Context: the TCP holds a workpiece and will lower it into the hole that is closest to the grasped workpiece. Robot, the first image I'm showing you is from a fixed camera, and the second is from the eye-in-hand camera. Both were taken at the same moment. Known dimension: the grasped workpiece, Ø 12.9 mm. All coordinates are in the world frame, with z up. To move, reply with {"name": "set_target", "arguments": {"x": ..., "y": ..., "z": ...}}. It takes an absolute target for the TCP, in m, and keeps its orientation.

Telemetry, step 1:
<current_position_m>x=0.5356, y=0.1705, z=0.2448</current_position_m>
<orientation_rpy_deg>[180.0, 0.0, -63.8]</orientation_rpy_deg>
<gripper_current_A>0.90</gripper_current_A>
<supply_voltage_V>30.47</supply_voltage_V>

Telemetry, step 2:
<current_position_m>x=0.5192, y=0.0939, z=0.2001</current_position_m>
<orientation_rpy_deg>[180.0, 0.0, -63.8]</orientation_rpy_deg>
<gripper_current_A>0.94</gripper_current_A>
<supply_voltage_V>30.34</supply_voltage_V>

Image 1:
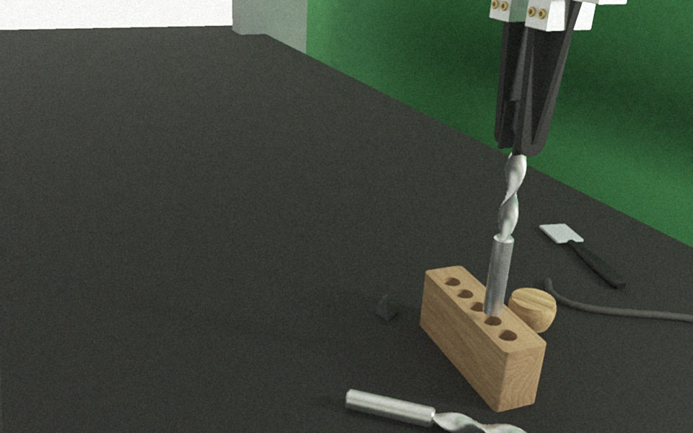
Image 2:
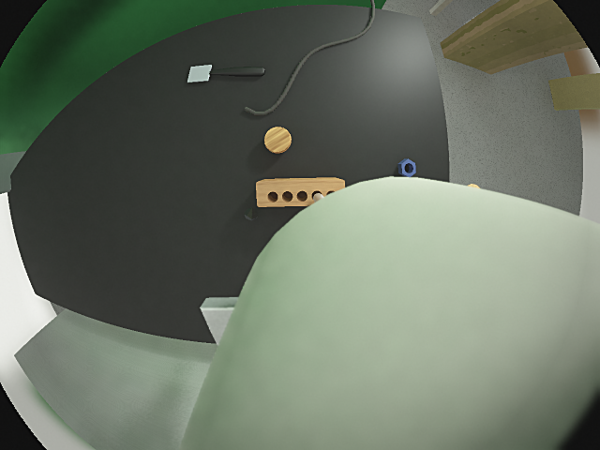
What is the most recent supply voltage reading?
30.34 V
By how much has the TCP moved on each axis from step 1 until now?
x=-0.0164, y=-0.0766, z=-0.0447
